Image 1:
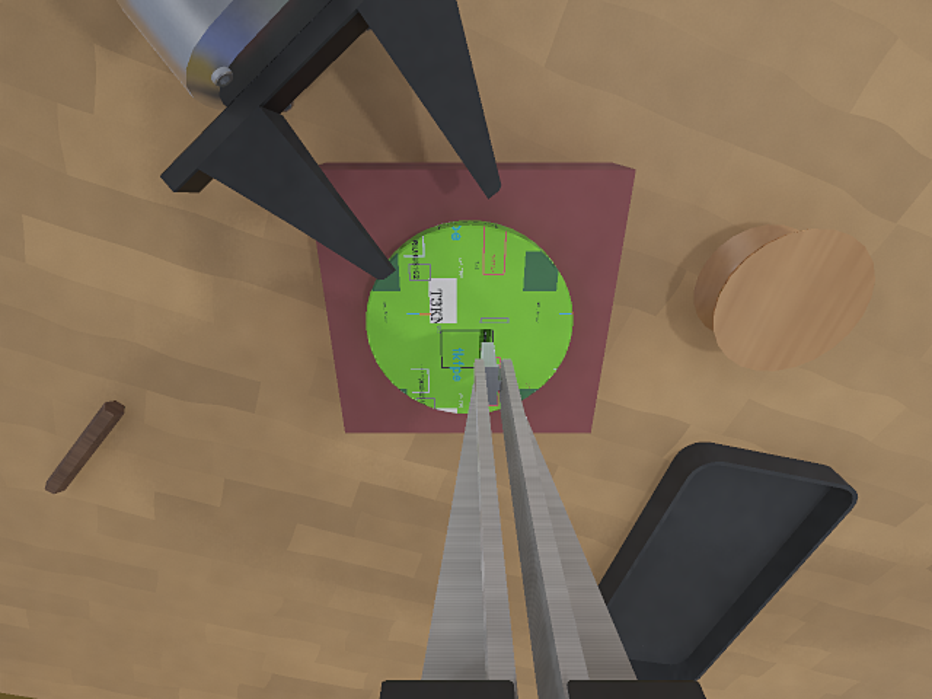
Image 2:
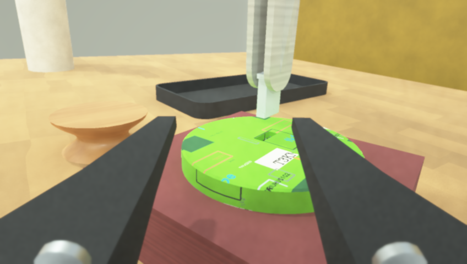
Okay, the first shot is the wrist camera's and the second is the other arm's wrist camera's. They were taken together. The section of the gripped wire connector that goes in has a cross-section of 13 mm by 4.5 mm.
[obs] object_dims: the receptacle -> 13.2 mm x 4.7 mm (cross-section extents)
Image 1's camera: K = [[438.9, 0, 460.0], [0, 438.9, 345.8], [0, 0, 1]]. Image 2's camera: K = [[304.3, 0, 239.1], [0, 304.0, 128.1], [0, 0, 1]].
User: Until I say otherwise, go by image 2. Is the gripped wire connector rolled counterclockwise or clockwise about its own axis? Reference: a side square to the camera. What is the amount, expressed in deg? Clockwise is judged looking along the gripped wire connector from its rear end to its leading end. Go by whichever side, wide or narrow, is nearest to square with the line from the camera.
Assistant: 30° clockwise
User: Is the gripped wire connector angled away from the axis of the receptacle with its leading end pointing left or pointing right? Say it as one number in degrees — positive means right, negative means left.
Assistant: 0
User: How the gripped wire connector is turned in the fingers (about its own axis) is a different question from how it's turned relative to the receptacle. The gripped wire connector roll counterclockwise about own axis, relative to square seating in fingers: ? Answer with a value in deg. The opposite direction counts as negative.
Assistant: 0
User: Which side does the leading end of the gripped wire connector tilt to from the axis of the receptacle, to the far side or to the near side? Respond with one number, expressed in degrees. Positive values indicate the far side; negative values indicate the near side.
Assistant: 0
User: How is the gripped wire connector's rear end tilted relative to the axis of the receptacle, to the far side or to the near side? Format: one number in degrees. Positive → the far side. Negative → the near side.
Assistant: 0
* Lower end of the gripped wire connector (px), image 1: (486, 357)
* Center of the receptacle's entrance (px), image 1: (485, 344)
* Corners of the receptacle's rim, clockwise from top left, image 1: (479, 328), (492, 328), (491, 359), (478, 359)
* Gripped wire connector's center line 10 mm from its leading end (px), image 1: (488, 371)
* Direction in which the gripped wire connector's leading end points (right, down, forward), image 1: [0.00, -0.46, 0.89]
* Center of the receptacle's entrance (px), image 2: (266, 136)
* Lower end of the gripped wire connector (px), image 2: (267, 114)
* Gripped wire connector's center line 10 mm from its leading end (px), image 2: (269, 93)
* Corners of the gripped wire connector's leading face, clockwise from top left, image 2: (255, 116), (270, 110), (279, 112), (264, 119)
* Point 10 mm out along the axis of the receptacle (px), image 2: (267, 115)
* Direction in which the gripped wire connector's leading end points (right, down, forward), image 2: [-0.04, 0.94, 0.34]
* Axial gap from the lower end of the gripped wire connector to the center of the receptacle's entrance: 10 mm
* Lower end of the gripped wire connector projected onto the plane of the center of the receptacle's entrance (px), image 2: (266, 136)
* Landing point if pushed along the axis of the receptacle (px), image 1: (485, 344)
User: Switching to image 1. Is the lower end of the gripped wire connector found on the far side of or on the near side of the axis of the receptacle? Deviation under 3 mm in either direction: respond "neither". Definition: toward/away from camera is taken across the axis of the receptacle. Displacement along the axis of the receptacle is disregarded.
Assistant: neither
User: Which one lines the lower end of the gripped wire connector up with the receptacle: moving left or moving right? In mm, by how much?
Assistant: 0 mm
